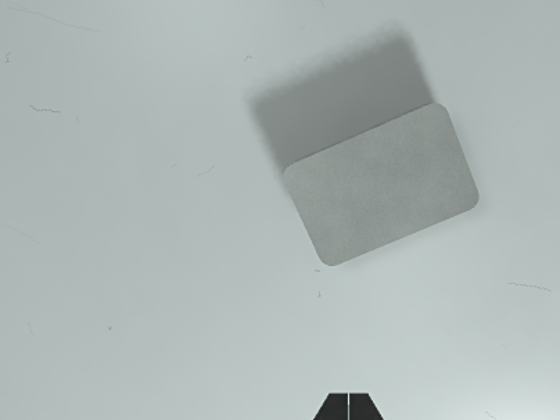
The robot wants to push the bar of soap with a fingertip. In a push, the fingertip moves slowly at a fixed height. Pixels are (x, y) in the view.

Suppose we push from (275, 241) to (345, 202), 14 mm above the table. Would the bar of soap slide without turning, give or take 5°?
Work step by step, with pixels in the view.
In the view, it goes mostly right.
The center of mass is at (380, 183).
The push's line passes through the center of mass.
Pushing right, through the center of mass, slides it with almost no turn.
Answer: Yes.
